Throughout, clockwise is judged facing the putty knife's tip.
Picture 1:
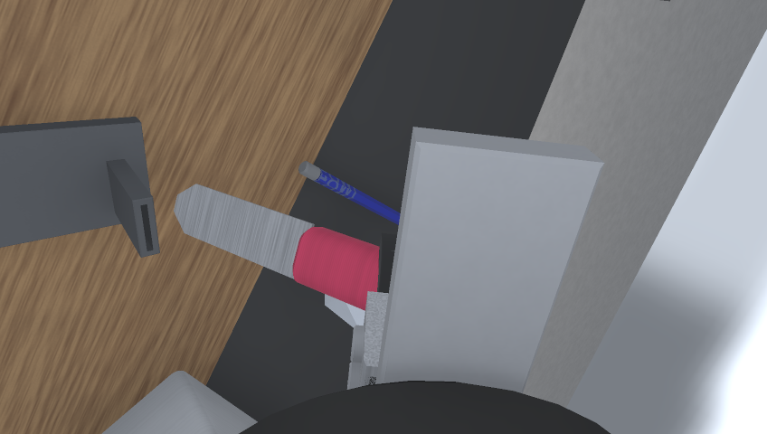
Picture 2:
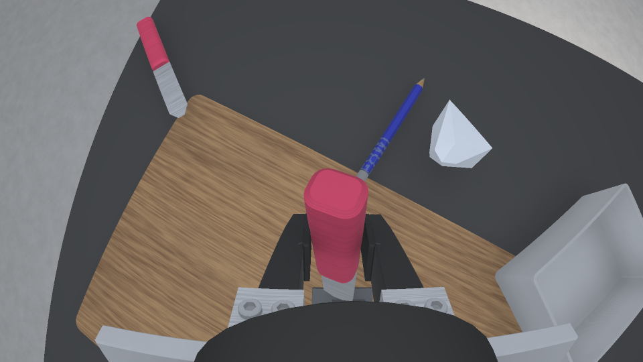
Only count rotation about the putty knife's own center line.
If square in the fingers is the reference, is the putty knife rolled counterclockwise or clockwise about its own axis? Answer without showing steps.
counterclockwise
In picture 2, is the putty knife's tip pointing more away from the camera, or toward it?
away
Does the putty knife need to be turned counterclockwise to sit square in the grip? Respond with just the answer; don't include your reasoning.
no
